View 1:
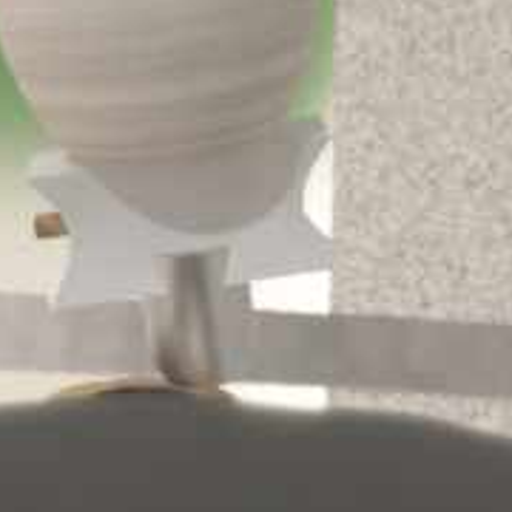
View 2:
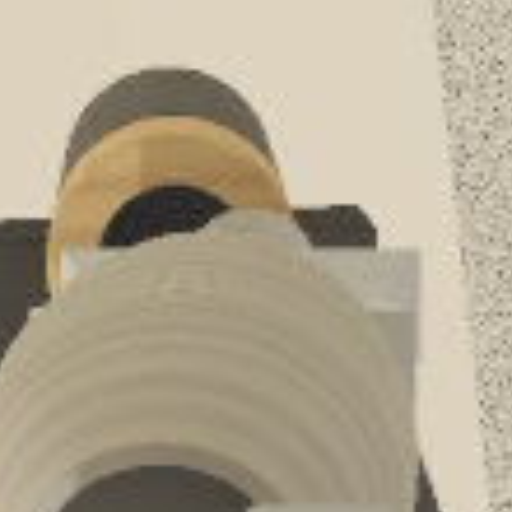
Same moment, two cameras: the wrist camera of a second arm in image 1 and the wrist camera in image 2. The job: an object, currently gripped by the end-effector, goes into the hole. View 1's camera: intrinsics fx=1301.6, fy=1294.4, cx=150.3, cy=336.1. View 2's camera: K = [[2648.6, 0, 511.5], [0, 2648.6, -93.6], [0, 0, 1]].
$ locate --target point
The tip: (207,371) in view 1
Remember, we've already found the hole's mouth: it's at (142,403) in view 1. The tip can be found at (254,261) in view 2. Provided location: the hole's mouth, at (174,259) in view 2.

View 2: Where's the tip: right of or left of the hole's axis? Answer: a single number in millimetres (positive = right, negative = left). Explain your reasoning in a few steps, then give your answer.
Tip at (254,261), hole at (174,259)
Gap along the axis ≈ 2.7 mm
Pushed straight in, it lands at (252,254)
Its miss has a component of 78.6 px right
Scale that way ≈ 14.6 px/mm
Offset = 78.6 / 14.6 = 5.4 mm
=> +5.4

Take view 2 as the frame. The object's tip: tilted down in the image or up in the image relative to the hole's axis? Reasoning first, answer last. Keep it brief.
Tip at (254,261)
30 mm back along its center line: (204,440)
If it were straight, that would be at (276,361)
The difference has a component of 80.2 px down in the image
At about 17.36 px/mm, that's 80.2 / 17.36 = 4.6 mm
Its rear end leans asin(4.6 / 30) = 9° that way, so its tip points up in the image
=> Up

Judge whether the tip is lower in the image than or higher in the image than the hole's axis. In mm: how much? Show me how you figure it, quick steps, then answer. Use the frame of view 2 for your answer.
Tip at (254,261), hole at (174,259)
Gap along the axis ≈ 2.7 mm
Pushed straight in, it lands at (252,254)
Its miss has a component of 3.4 px up in the image
Scale that way ≈ 14.38 px/mm
Offset = 3.4 / 14.38 = 0.2 mm
=> Higher, 0.2 mm
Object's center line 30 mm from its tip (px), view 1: (156,7)
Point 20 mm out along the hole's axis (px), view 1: (141,163)
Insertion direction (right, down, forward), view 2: [-0.14, -0.06, 0.99]
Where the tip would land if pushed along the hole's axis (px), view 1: (206,402)

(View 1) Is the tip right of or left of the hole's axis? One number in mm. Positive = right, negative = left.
+5.4

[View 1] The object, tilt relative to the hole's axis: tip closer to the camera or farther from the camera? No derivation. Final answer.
Farther
